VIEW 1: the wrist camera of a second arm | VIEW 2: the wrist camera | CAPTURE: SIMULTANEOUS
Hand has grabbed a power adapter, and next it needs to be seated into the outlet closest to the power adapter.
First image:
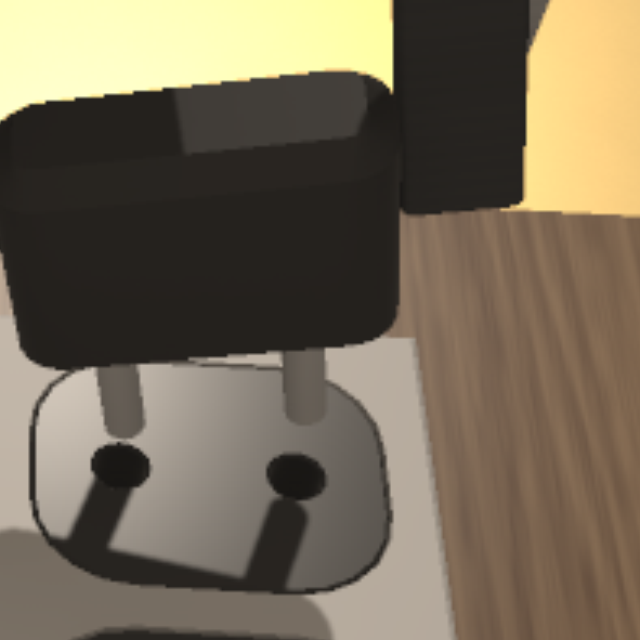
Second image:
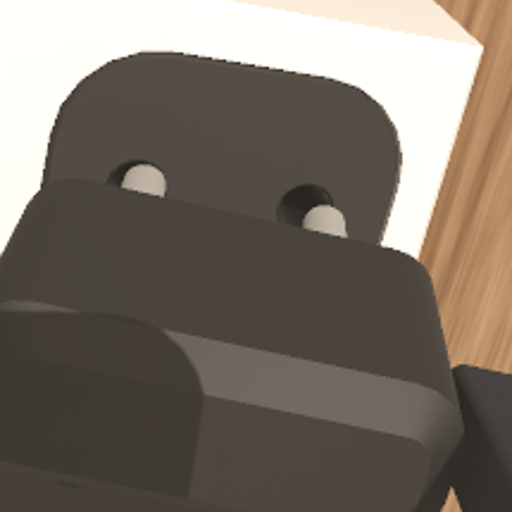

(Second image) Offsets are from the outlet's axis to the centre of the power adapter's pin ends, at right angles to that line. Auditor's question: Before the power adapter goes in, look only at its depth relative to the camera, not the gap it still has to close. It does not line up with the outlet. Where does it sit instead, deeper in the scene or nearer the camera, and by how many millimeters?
Nearer the camera, 2.2 mm

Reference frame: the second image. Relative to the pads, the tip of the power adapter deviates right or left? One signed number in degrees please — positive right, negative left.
0.0
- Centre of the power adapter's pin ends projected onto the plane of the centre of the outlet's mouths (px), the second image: (226, 179)

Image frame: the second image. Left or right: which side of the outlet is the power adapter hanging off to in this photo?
right

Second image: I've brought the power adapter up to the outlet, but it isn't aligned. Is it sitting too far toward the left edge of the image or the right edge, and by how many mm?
The right edge, 1.1 mm

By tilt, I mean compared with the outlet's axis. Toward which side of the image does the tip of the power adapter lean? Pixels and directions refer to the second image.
Right
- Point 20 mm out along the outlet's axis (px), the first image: (239, 351)
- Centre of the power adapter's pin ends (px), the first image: (214, 419)
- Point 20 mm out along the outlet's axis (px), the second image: (255, 289)
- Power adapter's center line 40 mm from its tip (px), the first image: (189, 151)
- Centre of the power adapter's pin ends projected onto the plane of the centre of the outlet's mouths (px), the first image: (205, 453)
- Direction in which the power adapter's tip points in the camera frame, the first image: [0.22, 0.59, 0.78]
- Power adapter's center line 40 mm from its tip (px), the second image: (208, 417)
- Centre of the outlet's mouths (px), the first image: (208, 471)
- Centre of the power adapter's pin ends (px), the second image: (235, 202)
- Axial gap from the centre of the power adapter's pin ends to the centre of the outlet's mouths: 6.0 mm

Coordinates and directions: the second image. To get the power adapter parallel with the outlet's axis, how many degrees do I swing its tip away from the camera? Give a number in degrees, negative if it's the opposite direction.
-6.4

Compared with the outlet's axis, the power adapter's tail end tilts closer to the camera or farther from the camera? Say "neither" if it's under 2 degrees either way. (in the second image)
Closer
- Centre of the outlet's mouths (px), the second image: (222, 199)

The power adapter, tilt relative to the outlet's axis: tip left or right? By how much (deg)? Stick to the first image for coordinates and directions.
Right, 12.1 degrees

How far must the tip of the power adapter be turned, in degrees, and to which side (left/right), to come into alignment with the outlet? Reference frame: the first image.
12.1 degrees, left
